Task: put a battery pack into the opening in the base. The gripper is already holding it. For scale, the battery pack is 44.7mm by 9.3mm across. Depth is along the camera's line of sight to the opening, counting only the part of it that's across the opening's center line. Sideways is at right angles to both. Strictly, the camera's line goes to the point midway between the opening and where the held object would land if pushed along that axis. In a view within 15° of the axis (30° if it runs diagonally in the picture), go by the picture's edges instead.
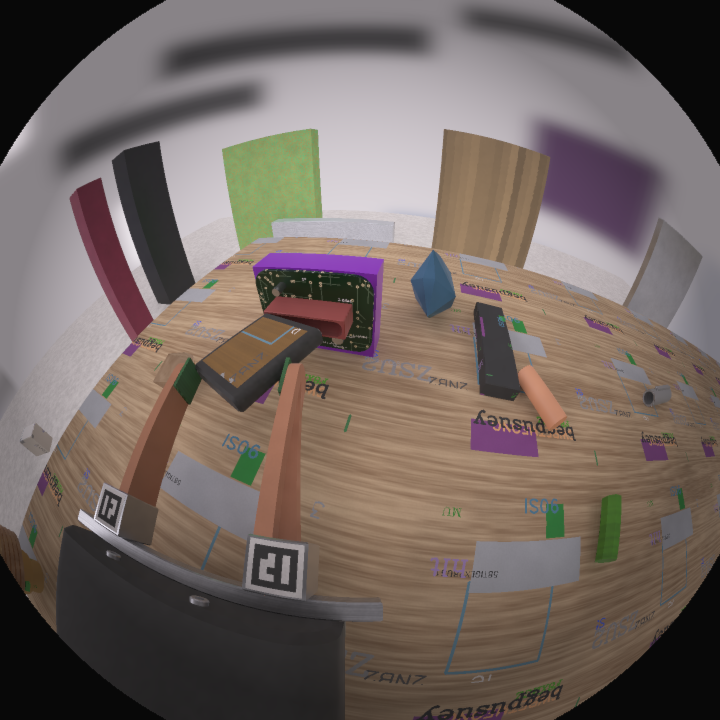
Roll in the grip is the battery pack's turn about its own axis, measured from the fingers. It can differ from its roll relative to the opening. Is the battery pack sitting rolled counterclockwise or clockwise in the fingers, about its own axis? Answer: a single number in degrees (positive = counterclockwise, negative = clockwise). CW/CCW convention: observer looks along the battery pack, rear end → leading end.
8
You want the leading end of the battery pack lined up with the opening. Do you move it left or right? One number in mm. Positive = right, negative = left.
4.2
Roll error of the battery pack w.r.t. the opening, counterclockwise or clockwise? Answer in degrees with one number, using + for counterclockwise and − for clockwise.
8
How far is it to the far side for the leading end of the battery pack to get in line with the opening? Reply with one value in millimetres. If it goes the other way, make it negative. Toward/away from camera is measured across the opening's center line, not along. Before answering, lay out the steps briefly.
Leading end at (292, 325), opening at (302, 325)
Gap along the axis ≈ 7.4 mm
Pushed straight in, it lands at (298, 317)
Its miss has a component of 3.8 px to the near side
Scale that way ≈ 1.3 px/mm
Offset = 3.8 / 1.3 = 2.9 mm
=> 2.9
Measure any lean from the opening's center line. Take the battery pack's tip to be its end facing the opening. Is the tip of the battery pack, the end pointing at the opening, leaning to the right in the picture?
Yes
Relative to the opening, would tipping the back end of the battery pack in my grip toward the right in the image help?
Yes
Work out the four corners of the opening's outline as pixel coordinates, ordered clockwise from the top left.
(265, 313), (341, 323), (342, 337), (269, 327)
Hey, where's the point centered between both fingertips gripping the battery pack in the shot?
(239, 368)
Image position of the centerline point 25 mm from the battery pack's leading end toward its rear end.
(255, 353)
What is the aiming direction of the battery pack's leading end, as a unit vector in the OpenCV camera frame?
[0.56, -0.58, 0.59]
